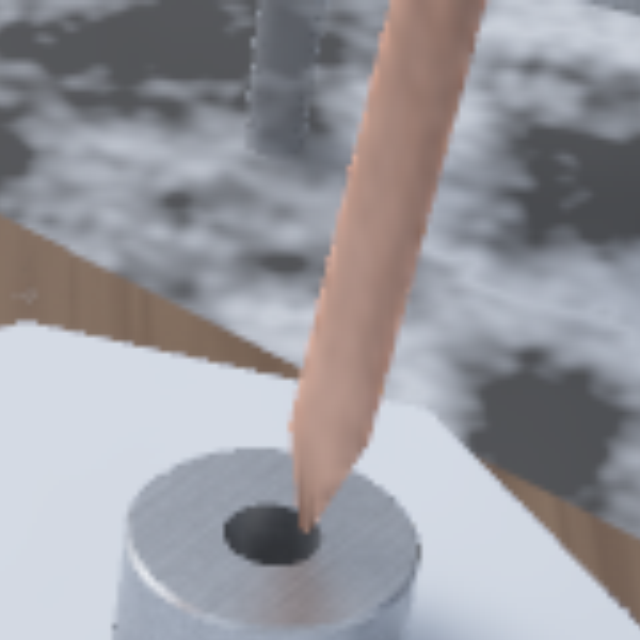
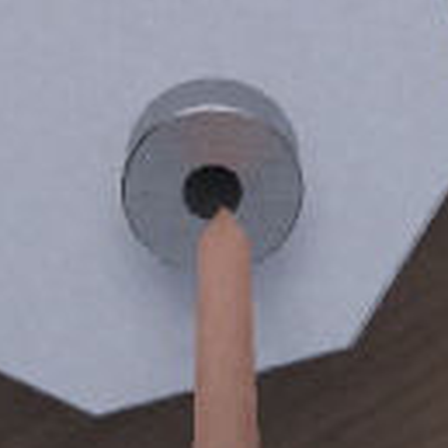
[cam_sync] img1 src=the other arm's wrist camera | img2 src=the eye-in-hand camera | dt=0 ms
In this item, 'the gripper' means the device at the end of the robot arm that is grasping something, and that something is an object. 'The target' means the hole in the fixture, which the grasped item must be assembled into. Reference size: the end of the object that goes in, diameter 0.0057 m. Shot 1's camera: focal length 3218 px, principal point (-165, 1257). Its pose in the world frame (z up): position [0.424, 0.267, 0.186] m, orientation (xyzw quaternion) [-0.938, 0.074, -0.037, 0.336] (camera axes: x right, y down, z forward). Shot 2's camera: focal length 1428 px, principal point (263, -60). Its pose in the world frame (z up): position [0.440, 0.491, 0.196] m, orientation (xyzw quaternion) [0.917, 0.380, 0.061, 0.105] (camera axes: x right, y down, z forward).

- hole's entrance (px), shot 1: (272, 535)
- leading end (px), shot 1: (305, 528)
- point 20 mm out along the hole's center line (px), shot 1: (310, 288)
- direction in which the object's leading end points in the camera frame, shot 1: [-0.08, 0.60, 0.80]
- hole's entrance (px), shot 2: (212, 192)
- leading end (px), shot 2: (223, 209)
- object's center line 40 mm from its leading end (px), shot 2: (225, 432)
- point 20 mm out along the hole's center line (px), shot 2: (211, 273)
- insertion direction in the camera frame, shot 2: [-0.03, -0.24, 0.97]
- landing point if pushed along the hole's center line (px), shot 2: (223, 207)
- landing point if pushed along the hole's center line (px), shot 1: (304, 535)
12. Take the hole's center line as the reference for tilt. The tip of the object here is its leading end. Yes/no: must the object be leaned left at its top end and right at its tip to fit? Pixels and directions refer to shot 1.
yes
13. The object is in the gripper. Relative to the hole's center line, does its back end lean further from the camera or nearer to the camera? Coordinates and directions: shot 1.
nearer
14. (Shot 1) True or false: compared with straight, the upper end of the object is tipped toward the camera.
True
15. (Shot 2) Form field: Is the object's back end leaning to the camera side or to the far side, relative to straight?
The back end leans 4.3° to the far side.
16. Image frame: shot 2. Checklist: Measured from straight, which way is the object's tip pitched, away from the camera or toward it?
The tip is pitched 4.3° toward the camera.
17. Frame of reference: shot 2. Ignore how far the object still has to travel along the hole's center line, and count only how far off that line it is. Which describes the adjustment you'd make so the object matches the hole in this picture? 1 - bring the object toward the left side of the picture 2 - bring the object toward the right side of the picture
1
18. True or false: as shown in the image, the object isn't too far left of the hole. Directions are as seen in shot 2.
True
